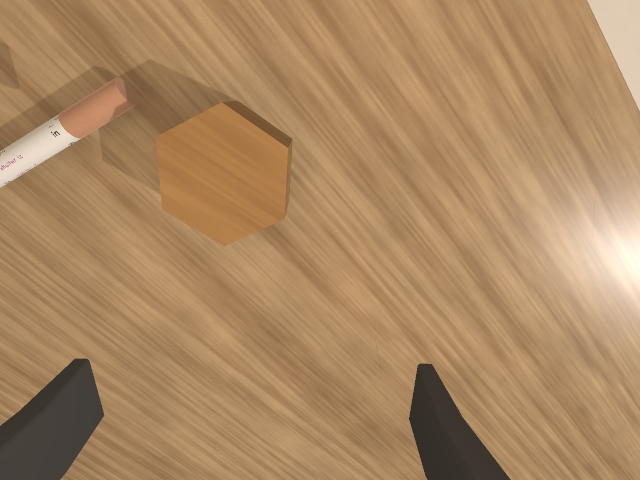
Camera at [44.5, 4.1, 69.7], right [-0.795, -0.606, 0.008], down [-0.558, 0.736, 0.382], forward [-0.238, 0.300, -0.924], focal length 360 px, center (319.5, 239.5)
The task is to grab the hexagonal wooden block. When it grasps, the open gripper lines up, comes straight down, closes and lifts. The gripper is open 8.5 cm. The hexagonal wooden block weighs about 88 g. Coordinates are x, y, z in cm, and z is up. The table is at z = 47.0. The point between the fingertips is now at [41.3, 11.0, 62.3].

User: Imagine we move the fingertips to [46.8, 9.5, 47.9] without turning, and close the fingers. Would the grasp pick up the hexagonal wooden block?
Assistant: Yes
